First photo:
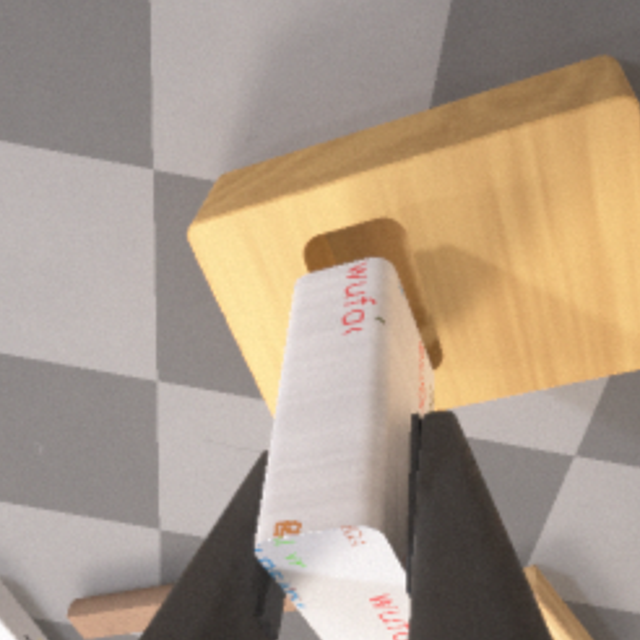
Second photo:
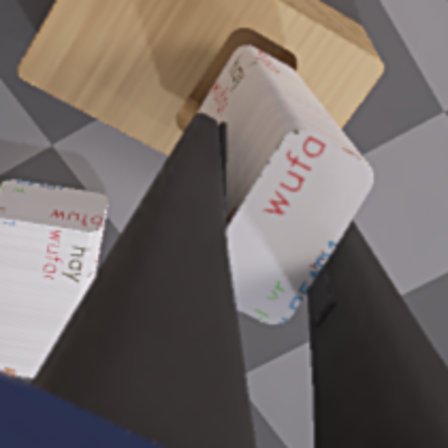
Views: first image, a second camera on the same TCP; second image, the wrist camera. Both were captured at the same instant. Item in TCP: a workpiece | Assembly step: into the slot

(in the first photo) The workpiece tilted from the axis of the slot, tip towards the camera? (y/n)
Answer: Yes
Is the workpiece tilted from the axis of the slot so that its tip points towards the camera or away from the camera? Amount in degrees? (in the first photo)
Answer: Towards, 10°
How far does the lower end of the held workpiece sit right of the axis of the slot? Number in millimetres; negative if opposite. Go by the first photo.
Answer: -1
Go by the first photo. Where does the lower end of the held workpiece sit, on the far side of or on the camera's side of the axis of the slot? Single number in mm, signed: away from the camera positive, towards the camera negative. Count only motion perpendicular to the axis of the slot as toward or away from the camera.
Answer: 0
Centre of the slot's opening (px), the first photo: (375, 308)
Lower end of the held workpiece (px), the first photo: (367, 335)
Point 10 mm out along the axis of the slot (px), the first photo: (371, 336)
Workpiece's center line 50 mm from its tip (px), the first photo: (352, 576)
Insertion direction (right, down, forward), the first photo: [0.10, -0.67, 0.74]
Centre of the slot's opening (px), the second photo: (236, 92)
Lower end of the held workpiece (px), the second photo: (238, 114)
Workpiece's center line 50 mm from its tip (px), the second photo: (283, 220)
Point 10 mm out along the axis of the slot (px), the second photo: (237, 112)
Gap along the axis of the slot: 10 mm
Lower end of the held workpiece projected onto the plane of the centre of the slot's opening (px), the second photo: (237, 94)
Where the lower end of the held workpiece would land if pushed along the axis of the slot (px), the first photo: (372, 307)
